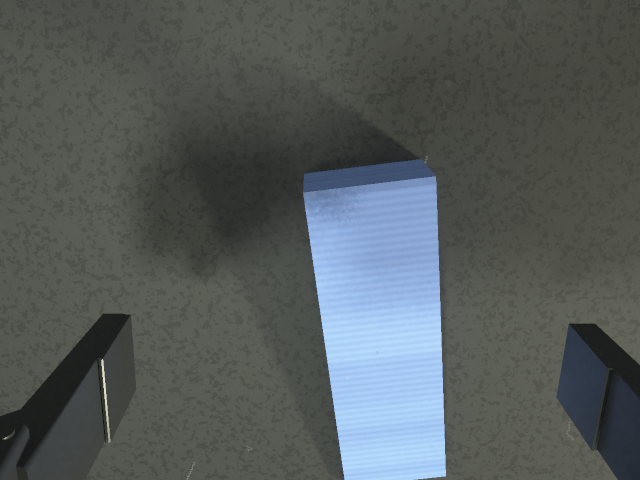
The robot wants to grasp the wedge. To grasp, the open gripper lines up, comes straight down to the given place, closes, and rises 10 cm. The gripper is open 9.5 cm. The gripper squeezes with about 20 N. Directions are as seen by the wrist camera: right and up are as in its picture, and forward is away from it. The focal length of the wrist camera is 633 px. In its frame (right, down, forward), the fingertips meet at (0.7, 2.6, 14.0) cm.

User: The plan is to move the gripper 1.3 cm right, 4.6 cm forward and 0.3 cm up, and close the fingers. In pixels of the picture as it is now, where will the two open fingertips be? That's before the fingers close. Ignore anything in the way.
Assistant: (224, 314) and (547, 321)

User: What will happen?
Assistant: It's held firmly, and lifts cleanly.

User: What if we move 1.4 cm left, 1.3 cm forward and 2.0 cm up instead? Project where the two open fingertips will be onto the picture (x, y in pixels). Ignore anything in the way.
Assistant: (93, 258) and (484, 267)

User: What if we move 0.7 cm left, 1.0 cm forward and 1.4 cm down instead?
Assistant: (116, 402) and (515, 409)
